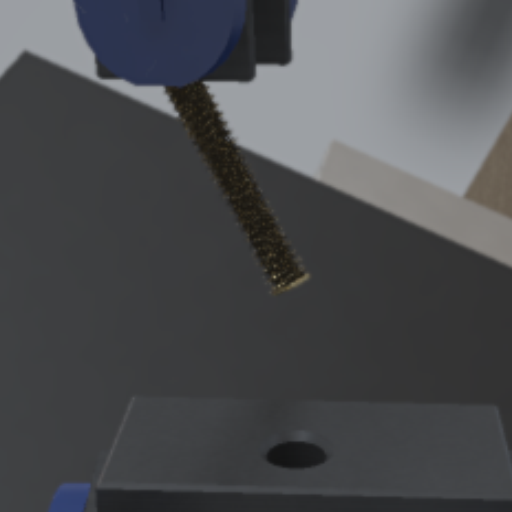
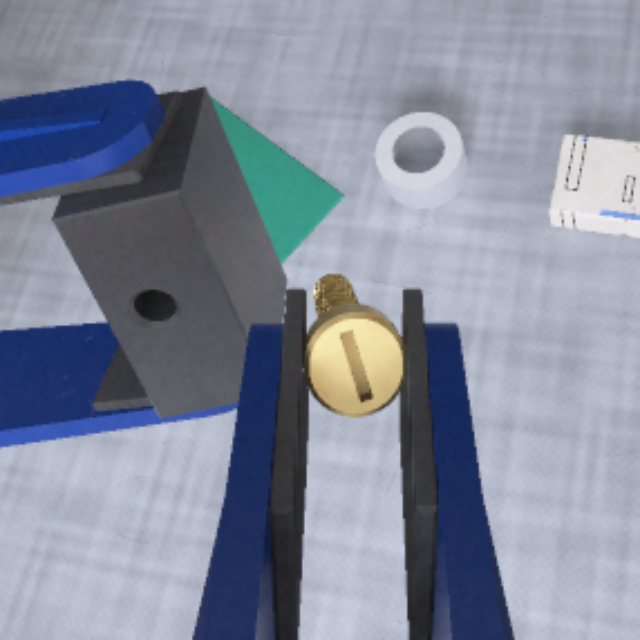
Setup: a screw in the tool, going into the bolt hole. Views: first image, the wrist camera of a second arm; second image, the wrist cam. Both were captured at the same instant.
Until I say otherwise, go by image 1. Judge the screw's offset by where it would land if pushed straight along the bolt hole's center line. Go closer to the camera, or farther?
Closer.
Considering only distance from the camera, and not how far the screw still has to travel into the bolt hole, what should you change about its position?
Move it closer to the camera
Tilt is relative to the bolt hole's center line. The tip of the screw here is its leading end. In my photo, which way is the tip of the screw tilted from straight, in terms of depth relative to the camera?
Toward the camera
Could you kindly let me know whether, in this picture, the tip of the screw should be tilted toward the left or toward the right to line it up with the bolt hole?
The tip should be tilted toward the left.
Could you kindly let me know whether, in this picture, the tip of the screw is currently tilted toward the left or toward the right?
The tip is tilted toward the right.
